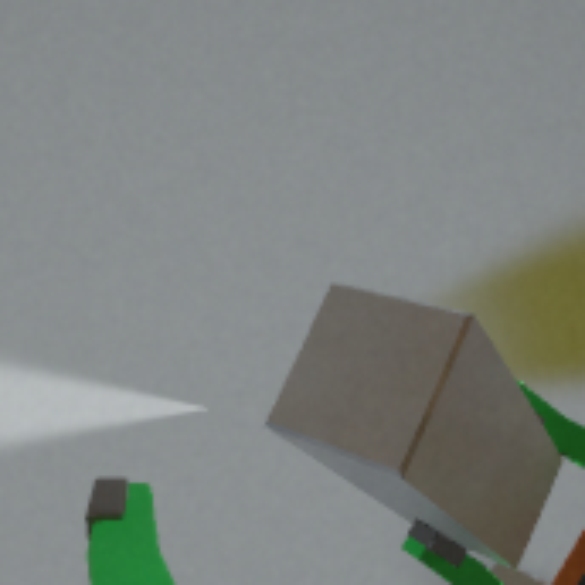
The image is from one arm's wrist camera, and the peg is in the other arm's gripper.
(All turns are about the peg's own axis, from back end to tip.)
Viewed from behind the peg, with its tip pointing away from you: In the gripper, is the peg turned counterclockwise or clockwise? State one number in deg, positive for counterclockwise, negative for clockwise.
-8

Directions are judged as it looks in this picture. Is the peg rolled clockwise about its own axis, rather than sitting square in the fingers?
no

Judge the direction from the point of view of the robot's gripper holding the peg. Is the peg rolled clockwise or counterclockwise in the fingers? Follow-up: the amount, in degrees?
8 deg clockwise
